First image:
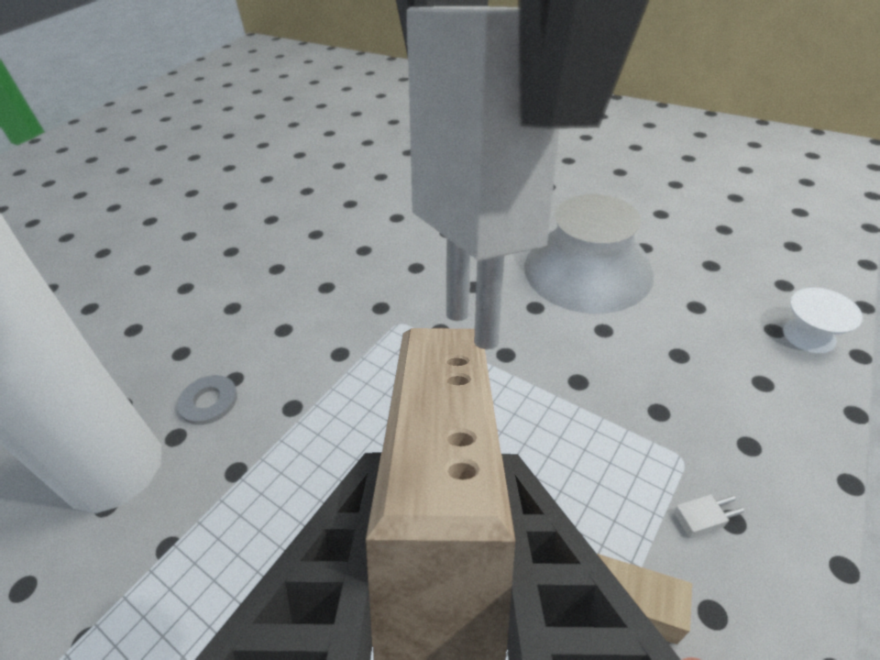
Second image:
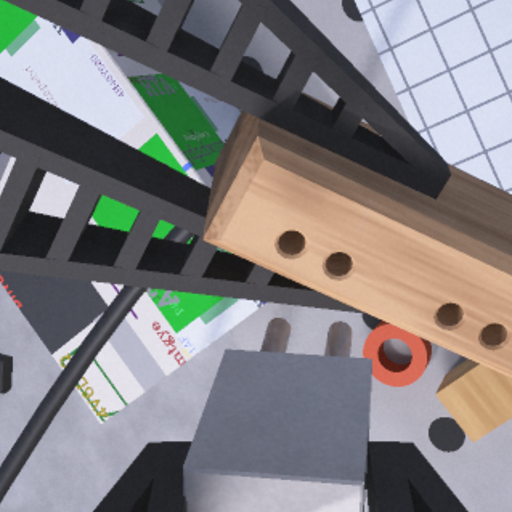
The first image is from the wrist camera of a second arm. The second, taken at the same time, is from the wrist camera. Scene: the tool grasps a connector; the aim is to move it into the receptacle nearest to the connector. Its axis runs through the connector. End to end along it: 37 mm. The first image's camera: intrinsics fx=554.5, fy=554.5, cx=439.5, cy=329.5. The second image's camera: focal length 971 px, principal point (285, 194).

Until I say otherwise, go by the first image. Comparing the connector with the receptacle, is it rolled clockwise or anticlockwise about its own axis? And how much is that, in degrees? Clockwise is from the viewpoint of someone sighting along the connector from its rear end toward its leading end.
27° anticlockwise

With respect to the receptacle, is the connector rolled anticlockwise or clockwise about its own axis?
Anticlockwise
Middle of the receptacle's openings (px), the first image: (461, 452)

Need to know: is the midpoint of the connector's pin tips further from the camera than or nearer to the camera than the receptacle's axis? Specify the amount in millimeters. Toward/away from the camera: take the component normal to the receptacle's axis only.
1.1 mm nearer

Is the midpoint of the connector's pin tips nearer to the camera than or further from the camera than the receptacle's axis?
Nearer
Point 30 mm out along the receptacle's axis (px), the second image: (323, 369)
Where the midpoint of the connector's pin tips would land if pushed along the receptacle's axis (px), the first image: (467, 457)
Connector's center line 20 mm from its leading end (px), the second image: (292, 415)
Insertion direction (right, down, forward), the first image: [-0.01, 0.92, 0.39]
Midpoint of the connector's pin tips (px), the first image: (471, 328)

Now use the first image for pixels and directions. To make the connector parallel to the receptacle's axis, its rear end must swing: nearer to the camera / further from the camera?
Further

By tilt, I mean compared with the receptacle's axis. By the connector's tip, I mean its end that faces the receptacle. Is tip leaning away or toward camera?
away
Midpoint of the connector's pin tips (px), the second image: (309, 330)
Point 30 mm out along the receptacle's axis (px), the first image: (466, 258)

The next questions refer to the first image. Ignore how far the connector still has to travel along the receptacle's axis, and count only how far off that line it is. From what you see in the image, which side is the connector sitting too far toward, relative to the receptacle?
The right

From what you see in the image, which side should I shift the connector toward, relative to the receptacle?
The left
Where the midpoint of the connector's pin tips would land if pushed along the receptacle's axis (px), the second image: (305, 256)
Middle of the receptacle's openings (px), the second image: (315, 254)

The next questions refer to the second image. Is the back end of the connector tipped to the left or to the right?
left

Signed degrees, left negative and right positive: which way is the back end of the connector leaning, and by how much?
-7°

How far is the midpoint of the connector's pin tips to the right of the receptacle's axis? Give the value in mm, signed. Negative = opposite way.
-1.5

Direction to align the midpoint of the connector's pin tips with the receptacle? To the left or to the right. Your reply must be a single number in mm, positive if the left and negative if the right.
-1.5

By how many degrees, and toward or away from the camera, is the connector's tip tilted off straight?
4 degrees, away from the camera.

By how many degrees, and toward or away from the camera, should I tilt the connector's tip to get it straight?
4 degrees, toward the camera.
